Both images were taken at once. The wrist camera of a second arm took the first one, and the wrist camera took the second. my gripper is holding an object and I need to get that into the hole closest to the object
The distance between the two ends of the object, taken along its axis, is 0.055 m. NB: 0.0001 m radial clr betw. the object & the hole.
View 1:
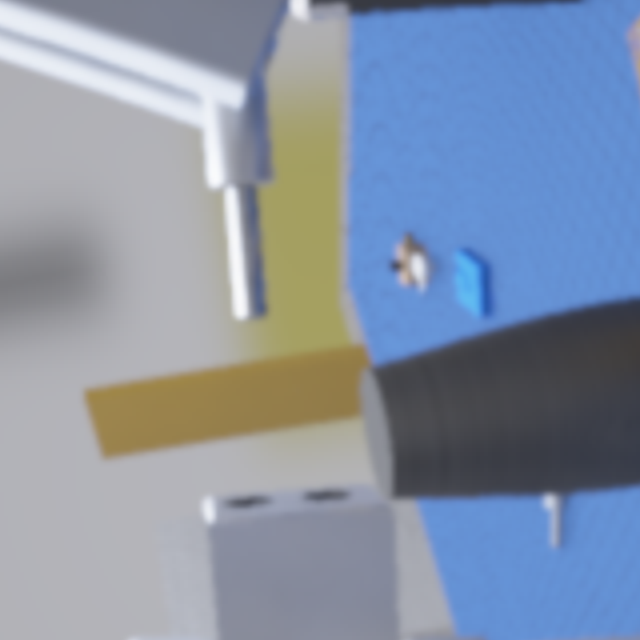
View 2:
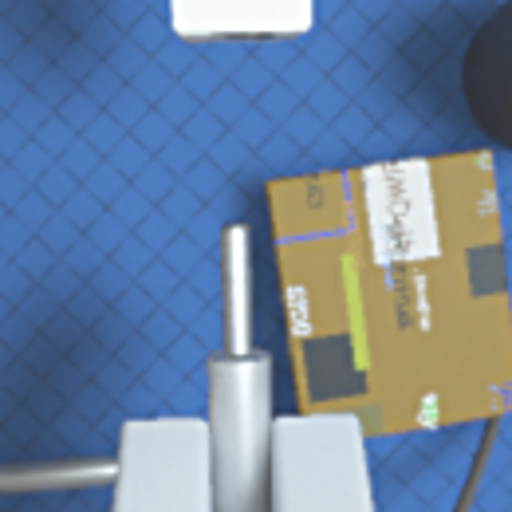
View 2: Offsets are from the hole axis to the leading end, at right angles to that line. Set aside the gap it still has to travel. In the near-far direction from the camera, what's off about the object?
It's too far from the camera.

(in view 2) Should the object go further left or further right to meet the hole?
right

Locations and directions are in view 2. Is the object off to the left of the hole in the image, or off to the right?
It's off to the left.

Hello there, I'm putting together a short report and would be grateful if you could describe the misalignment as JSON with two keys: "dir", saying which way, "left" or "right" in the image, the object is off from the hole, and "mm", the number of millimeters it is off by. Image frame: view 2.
{"dir": "left", "mm": 3}
